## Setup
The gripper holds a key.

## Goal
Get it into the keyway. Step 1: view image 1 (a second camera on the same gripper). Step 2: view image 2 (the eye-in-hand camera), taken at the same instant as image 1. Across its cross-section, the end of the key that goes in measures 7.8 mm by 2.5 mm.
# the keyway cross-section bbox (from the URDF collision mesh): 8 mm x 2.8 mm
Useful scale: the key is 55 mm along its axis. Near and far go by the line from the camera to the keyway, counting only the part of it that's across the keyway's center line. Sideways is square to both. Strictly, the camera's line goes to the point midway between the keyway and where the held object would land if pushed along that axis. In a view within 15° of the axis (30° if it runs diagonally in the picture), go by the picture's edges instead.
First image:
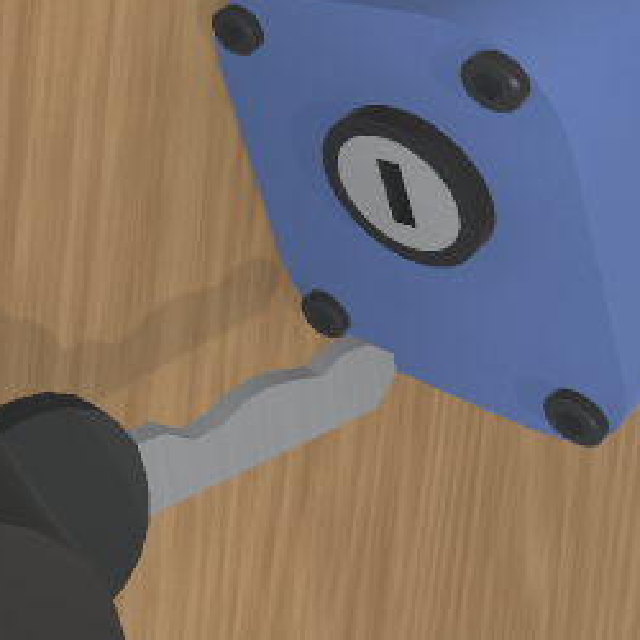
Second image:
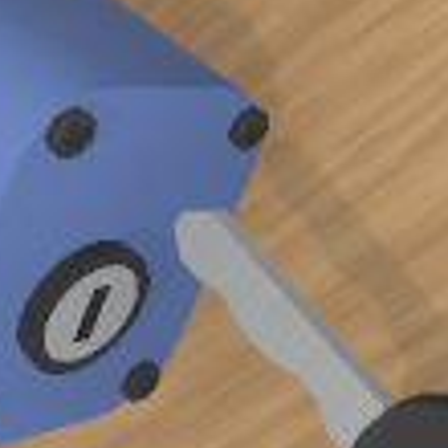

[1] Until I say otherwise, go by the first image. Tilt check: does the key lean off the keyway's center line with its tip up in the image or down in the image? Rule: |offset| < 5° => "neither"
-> down
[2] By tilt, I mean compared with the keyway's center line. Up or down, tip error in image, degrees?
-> Down 14°
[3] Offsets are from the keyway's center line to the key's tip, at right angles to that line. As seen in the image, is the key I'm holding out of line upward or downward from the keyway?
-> downward
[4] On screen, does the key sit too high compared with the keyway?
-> No
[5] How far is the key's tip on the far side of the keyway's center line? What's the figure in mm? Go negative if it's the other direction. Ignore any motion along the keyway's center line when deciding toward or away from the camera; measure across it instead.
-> 14
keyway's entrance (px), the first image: [396, 193]
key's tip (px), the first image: [385, 359]
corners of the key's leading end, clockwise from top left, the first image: [374, 344], [393, 354], [395, 374], [377, 364]
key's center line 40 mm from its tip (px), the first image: [66, 506]
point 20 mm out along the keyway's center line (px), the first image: [268, 305]
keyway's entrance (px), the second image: [92, 313]
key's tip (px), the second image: [185, 216]
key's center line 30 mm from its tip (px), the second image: [358, 413]
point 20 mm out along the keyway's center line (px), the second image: [196, 416]
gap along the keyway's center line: 6 mm
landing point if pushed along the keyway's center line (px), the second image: [152, 188]
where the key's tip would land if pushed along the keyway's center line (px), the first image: [421, 324]
